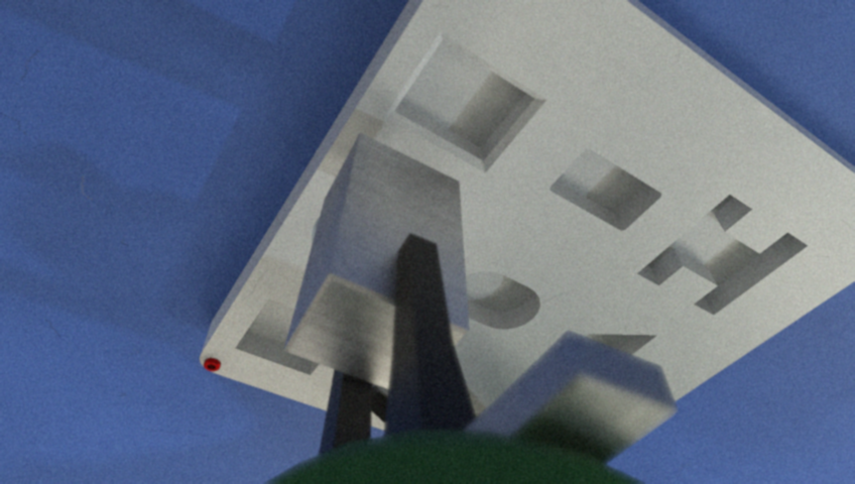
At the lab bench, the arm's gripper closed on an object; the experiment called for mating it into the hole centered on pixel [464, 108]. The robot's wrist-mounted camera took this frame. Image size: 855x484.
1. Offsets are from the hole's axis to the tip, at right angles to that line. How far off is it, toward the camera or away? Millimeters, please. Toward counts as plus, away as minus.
-15.7 mm

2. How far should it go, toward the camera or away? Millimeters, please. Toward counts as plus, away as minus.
+15.7 mm

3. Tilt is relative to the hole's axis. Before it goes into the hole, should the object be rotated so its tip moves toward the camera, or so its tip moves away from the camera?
It should be rotated so its tip moves toward the camera.

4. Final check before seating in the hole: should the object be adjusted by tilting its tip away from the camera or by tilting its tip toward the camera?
It should be adjusted by tilting its tip 4° toward the camera.

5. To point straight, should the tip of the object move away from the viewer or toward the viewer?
toward

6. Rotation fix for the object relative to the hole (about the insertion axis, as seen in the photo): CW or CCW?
CW

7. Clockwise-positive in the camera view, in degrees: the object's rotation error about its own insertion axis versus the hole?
-4°

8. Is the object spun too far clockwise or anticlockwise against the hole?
anticlockwise

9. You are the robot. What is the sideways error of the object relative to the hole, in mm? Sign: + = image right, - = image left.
-20.4 mm

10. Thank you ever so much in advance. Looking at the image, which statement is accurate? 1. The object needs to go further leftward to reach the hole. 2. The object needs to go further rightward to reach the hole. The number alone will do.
2
